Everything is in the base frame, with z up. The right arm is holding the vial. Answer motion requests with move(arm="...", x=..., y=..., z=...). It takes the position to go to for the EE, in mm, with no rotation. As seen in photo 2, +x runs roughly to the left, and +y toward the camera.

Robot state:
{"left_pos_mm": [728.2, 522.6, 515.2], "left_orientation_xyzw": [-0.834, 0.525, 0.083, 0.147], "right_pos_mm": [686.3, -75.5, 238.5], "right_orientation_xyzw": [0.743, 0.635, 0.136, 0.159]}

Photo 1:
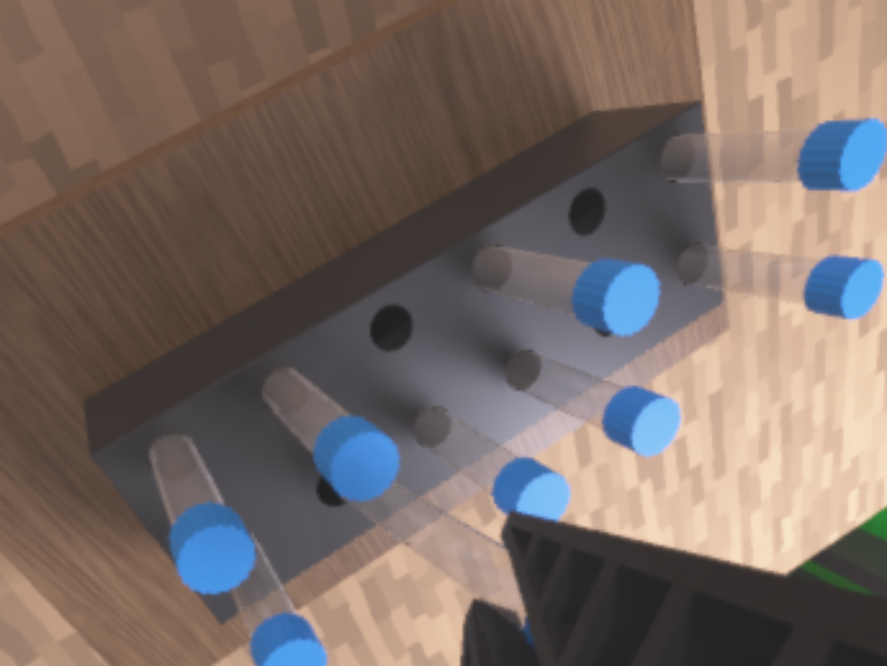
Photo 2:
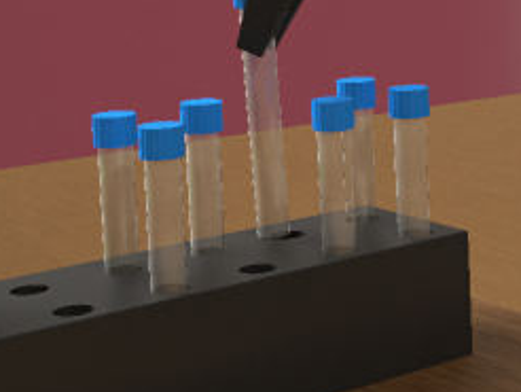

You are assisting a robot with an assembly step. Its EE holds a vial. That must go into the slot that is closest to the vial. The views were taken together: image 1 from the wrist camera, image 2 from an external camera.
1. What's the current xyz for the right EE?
[686.3, -75.5, 238.5]

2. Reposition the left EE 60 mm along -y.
move(arm="left", x=728.2, y=462.6, z=515.2)
